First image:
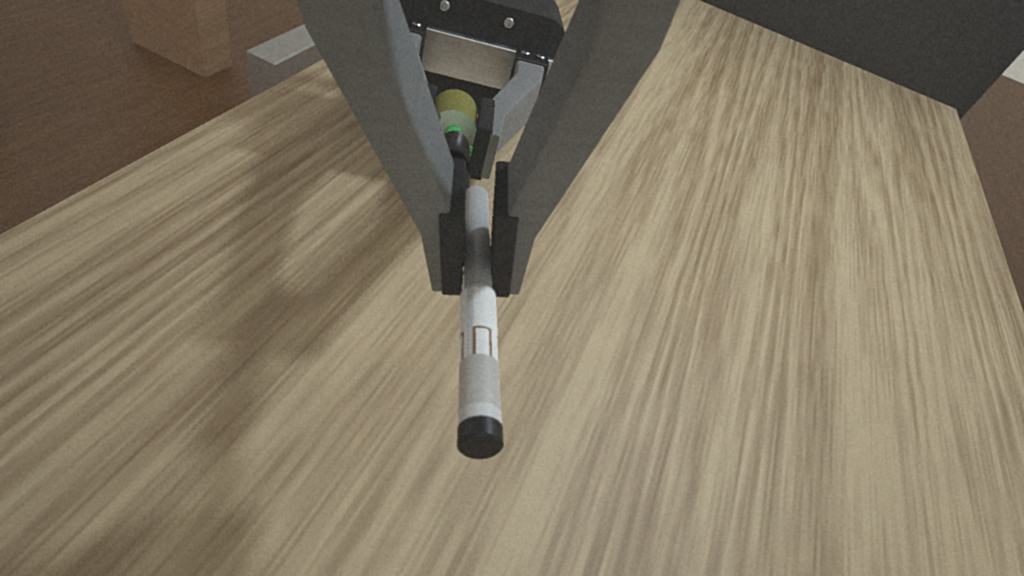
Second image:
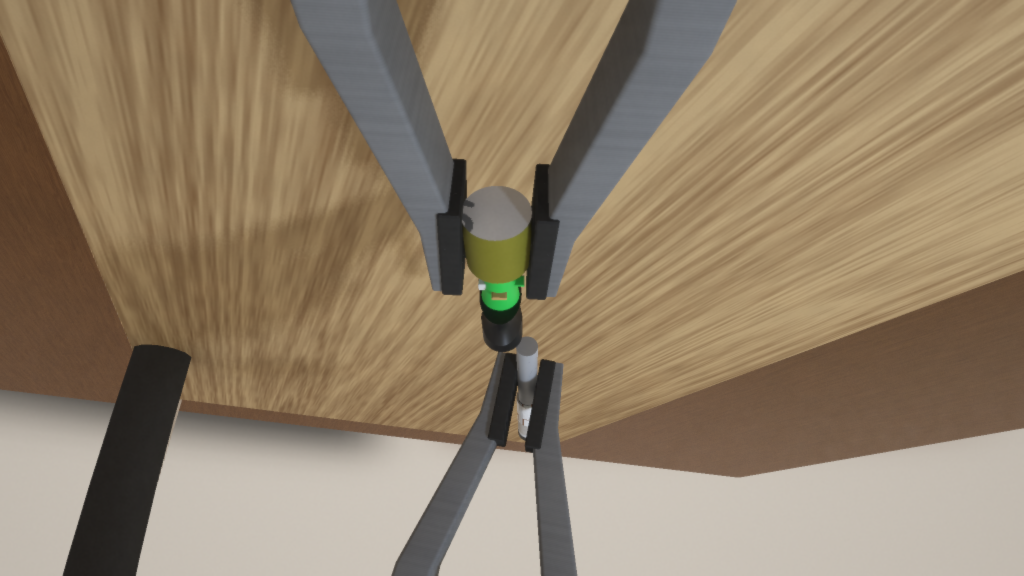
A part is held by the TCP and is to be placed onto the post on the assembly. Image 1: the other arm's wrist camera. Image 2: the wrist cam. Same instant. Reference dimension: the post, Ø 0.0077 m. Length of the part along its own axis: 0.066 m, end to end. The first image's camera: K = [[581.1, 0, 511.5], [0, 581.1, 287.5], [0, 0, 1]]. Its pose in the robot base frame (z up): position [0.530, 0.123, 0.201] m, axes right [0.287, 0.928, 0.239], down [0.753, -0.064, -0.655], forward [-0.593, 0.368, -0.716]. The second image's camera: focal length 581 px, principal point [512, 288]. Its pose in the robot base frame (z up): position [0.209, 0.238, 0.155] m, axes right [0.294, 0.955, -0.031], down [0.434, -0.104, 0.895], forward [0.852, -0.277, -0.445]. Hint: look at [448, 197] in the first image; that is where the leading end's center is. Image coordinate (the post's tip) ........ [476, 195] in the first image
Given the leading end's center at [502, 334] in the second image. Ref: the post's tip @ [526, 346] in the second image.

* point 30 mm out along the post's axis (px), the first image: [475, 149]
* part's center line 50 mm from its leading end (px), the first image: [453, 128]
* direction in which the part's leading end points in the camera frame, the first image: [0.04, 0.66, -0.75]
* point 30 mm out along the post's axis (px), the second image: [526, 302]
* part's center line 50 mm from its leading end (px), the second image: [498, 249]
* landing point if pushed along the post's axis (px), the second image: [502, 336]
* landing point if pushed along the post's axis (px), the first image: [448, 200]

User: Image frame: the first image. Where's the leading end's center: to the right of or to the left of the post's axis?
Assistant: left

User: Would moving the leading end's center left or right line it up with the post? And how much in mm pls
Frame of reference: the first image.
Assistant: right, 9 mm

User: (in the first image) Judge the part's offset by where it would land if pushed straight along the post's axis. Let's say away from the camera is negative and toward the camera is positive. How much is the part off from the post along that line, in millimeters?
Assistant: -2 mm

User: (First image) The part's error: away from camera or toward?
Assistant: Away from the camera.

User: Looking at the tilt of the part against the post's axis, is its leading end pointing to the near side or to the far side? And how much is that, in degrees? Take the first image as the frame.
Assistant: near side, 1 deg

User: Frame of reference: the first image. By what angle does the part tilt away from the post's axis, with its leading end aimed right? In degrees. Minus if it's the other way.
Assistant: -1

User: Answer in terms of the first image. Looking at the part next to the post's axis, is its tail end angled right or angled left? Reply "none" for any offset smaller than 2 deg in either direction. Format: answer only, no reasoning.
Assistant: none

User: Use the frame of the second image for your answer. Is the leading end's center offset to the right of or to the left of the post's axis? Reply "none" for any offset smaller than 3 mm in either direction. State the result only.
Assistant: left

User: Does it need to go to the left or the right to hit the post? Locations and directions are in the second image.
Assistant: right
